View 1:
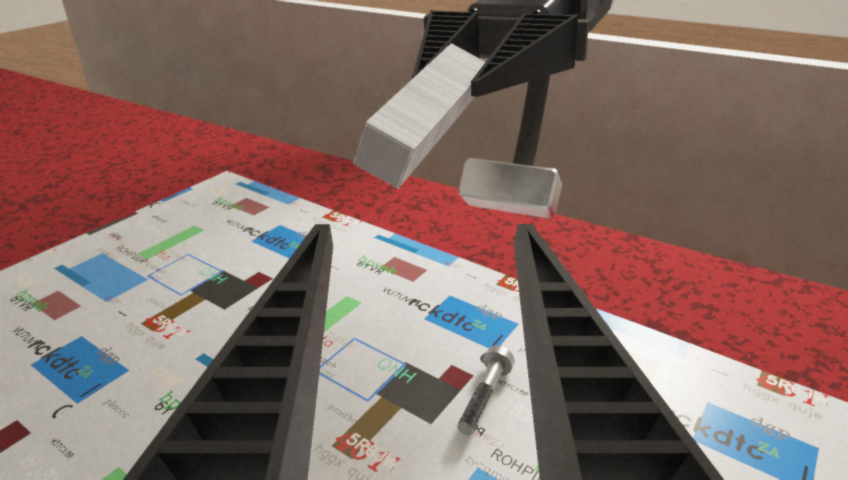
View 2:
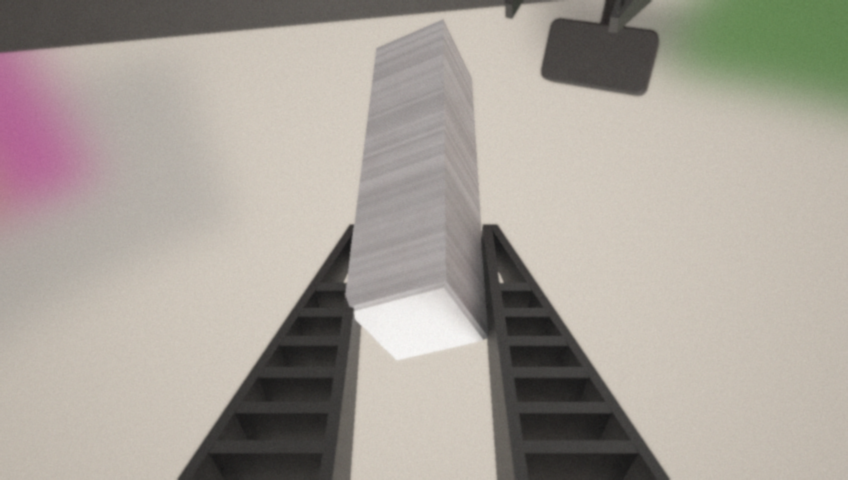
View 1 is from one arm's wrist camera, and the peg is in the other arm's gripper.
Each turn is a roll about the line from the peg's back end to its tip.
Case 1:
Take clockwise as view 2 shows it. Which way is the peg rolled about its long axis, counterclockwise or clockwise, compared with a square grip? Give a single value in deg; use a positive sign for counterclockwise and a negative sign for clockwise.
26
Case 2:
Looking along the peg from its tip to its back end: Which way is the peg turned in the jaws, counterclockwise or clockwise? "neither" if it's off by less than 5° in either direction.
clockwise
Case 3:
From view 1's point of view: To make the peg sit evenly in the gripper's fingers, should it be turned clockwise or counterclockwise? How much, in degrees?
26° counterclockwise
